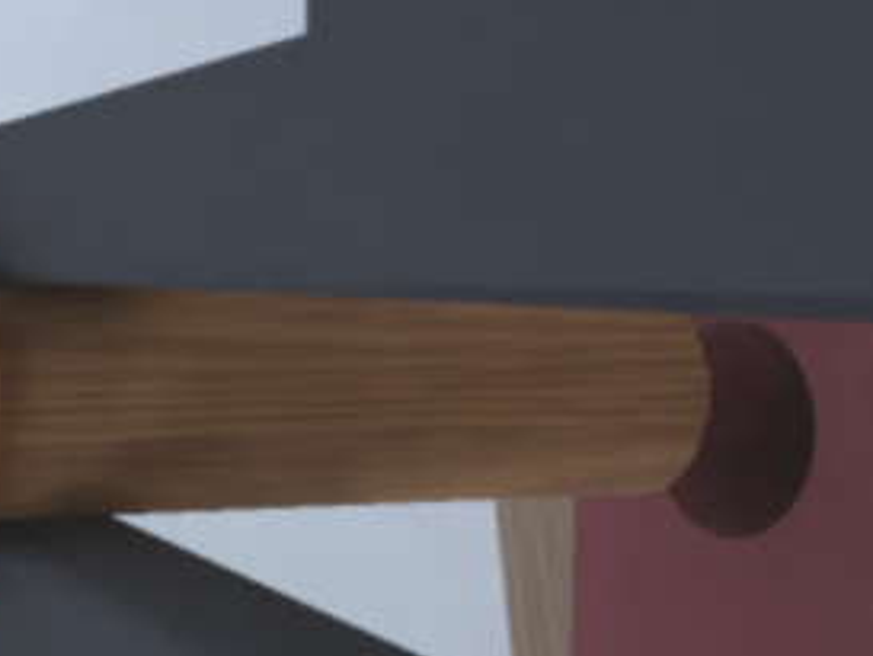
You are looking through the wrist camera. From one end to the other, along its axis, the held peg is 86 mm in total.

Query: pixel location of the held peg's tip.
(650, 384)
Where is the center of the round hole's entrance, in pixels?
(729, 428)
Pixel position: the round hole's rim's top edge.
(733, 319)
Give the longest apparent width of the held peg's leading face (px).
175 px
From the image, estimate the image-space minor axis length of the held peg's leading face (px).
114 px
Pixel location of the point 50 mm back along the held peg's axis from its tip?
(189, 395)
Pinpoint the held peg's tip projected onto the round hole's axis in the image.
(668, 424)
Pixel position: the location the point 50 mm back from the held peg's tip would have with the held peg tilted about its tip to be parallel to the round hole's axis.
(197, 352)
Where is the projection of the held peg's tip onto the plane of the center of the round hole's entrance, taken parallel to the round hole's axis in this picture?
(710, 388)
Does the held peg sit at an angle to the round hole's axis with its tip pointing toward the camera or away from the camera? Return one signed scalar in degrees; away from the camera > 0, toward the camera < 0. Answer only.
-1.9
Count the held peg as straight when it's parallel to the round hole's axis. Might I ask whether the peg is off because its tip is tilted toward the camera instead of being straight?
Yes
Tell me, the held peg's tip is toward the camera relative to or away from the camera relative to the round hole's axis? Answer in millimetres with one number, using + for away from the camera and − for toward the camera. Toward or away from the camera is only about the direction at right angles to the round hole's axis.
2.8
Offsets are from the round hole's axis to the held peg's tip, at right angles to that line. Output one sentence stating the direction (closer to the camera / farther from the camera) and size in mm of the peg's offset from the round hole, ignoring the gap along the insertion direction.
The peg is 2.8 mm farther from the camera.
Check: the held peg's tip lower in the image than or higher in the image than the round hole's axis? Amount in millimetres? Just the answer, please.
Higher, 3.9 mm
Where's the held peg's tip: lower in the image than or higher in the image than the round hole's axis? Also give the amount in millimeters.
Higher, 3.9 mm
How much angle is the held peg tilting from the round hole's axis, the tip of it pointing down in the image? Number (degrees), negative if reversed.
-4.6
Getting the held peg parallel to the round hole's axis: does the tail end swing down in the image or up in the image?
Up
